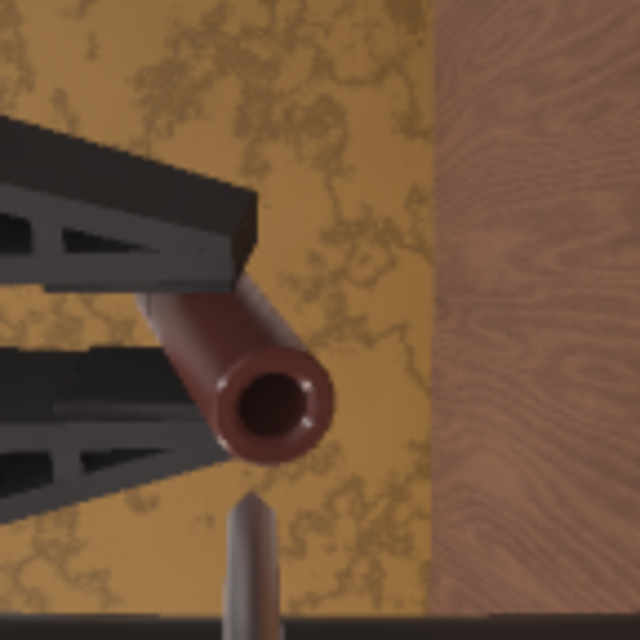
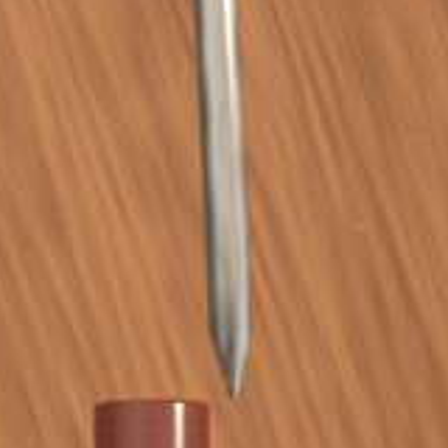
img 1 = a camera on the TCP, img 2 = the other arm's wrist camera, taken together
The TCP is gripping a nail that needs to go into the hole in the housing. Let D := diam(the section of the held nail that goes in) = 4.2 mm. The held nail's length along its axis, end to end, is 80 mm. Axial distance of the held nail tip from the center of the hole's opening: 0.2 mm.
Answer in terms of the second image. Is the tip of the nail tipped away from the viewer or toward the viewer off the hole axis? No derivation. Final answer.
Away
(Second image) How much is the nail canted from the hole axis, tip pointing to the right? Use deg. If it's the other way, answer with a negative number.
2
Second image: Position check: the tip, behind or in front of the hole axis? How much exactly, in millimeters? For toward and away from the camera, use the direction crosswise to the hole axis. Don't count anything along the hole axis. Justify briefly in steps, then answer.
The second image: tip at x=233, y=398, hole at x=151, y=402
The first image: tip at x=251, y=493, hole at x=275, y=408
Let g be the gap along the axis, d the offset away from the second image's camera, and s the offset to the right in the second image
s ≈ 7.7 mm
In the second image it looks 0.3 mm out along the axis: 1.0 g - 0.05 d = 0.3
In the first image it looks -5.9 mm across the axis (right is positive): 0.84 d - 0.54 s = -5.9
Solving: g = 0.2 mm, d = -2.1 mm
So: 2.1 mm in front
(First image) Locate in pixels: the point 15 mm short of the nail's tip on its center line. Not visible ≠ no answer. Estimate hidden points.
x=252, y=564
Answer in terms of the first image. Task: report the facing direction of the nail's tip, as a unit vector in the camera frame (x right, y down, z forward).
[-0.03, -0.35, 0.94]
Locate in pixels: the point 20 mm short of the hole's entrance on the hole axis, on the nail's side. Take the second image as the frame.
x=149, y=196
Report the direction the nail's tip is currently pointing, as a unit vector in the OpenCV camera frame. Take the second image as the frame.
[0.05, 0.97, 0.22]
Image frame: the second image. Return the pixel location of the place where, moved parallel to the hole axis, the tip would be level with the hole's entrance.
x=233, y=400
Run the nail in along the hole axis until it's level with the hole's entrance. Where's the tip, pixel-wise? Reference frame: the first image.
x=251, y=493
